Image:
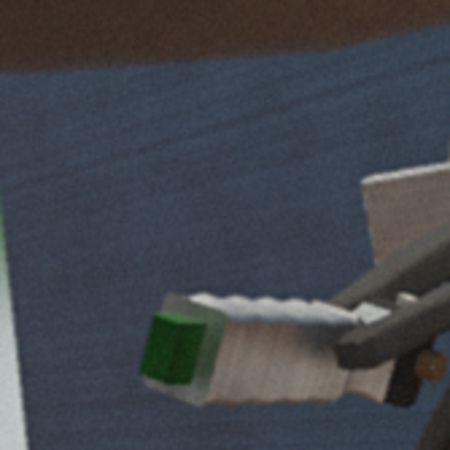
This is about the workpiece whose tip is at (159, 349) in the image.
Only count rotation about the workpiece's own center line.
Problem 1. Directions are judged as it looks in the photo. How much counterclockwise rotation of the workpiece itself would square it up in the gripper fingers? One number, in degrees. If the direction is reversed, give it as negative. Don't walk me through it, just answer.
22
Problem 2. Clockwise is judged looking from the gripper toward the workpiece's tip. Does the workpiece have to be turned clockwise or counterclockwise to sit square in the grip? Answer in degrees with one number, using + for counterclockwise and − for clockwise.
-22
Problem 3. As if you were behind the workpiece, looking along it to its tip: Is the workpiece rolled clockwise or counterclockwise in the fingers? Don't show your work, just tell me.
Counterclockwise
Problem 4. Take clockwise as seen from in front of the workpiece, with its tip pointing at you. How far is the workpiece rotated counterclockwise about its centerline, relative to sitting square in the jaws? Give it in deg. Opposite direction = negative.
-22
